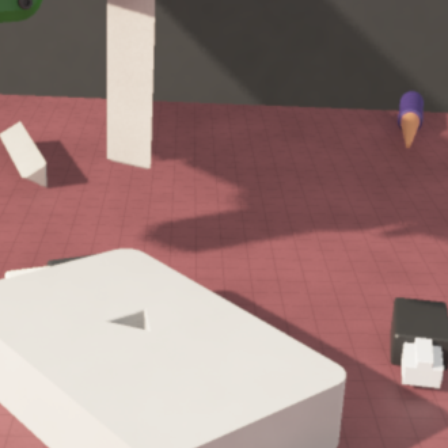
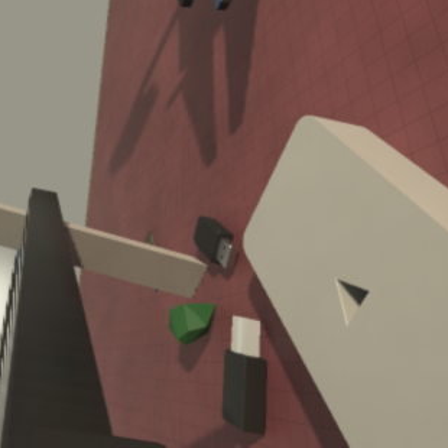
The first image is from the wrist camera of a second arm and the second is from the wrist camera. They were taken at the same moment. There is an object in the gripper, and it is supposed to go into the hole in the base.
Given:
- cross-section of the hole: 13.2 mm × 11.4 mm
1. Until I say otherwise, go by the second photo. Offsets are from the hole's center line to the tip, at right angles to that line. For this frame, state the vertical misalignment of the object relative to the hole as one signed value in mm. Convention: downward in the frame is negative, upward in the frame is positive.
-1.2 mm
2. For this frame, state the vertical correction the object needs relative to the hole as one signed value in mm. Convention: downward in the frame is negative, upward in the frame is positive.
+1.2 mm
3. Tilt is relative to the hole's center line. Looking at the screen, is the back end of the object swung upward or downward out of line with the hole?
upward
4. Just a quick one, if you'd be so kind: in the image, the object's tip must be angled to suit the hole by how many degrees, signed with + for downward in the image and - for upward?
-5°
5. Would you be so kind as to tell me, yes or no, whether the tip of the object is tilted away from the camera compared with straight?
No
